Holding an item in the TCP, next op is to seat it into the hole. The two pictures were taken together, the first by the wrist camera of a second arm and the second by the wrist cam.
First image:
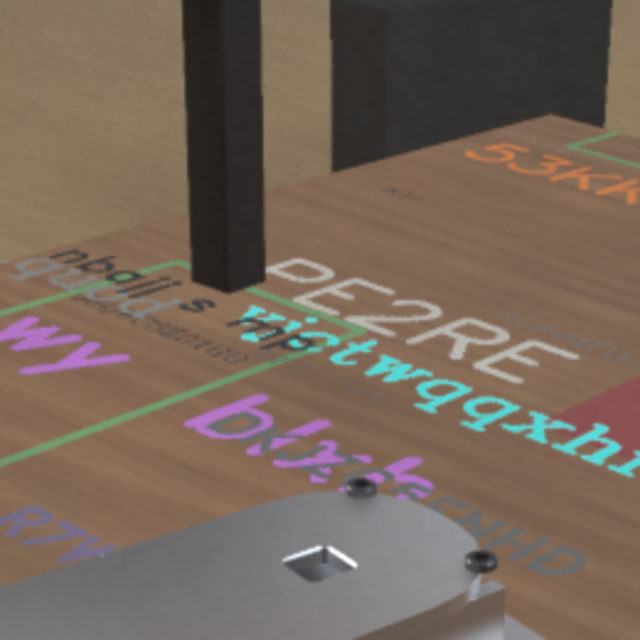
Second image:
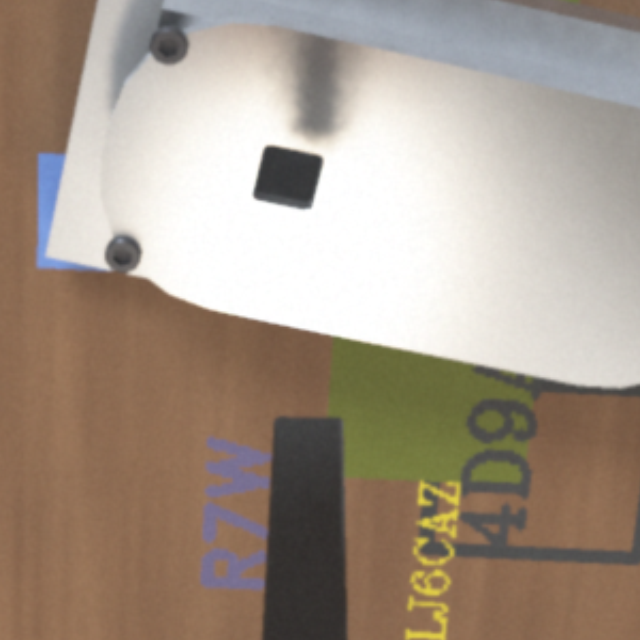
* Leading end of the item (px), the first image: x=228, y=280
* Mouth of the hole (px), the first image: x=318, y=563
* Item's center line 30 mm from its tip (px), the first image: x=223, y=68
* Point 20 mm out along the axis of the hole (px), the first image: x=318, y=440
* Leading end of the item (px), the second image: x=308, y=447
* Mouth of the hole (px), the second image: x=288, y=178
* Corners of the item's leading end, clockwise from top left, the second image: x=273, y=416, x=343, y=417, x=342, y=477, x=272, y=477
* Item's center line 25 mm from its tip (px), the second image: x=305, y=596
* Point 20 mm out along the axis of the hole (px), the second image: x=284, y=245
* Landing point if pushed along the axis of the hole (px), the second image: x=310, y=273
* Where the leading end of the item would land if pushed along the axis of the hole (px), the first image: x=235, y=542
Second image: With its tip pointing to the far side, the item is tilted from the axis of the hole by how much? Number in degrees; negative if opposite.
0.0
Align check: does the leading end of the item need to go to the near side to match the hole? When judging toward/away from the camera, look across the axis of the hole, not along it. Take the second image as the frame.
Yes
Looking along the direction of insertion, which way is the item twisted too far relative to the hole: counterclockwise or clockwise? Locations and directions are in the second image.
counterclockwise
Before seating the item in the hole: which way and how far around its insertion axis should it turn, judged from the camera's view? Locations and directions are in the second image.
clockwise 12.4°
